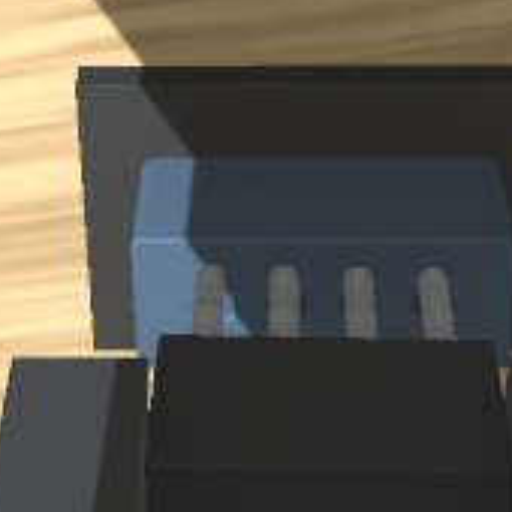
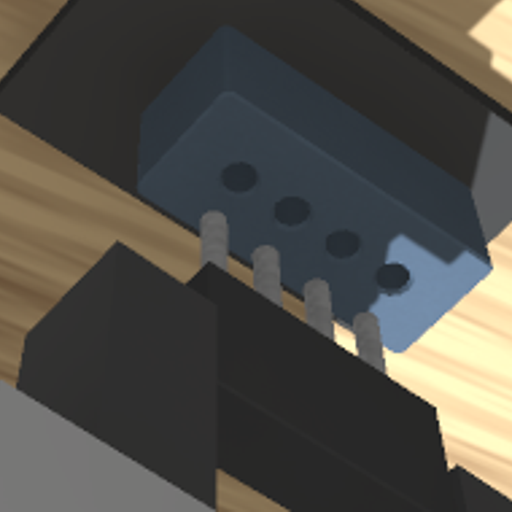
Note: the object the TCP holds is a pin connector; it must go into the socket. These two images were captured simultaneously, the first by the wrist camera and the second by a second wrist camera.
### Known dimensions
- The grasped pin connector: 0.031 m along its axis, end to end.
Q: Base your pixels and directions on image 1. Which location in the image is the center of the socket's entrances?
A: (323, 306)
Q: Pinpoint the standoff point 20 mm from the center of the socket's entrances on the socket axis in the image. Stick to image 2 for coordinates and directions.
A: (332, 352)
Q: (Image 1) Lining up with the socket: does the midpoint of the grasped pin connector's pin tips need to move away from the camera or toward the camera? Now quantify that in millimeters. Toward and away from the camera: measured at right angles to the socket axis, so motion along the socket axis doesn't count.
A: 6 mm away
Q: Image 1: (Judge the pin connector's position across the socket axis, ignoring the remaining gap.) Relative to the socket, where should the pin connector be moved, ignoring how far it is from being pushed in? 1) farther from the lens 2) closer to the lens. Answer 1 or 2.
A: 1
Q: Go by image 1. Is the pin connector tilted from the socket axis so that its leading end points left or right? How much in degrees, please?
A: 0.0 degrees
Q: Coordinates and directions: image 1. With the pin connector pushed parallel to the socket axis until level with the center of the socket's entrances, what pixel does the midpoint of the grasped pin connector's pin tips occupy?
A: (320, 265)
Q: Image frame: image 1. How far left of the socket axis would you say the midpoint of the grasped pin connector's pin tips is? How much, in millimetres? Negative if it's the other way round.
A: 0
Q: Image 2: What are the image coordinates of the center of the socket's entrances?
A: (317, 230)
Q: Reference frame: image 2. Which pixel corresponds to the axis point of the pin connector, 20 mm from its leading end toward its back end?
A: (302, 400)
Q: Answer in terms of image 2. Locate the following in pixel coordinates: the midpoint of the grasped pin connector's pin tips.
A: (291, 272)
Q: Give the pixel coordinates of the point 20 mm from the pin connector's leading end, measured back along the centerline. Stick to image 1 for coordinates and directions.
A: (325, 416)
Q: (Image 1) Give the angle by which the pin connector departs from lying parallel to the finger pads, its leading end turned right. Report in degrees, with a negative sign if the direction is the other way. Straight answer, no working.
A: 1.5
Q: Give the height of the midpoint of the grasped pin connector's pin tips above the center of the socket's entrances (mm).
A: 2
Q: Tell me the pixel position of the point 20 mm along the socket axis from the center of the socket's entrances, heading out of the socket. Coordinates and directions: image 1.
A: (328, 445)
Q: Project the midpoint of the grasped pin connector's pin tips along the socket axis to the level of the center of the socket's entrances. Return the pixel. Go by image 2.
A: (289, 261)
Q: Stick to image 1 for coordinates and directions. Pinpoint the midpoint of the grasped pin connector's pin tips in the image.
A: (321, 278)
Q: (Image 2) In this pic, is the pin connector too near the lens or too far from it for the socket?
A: Too far
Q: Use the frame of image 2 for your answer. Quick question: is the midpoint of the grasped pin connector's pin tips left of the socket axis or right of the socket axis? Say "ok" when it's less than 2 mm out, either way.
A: Left
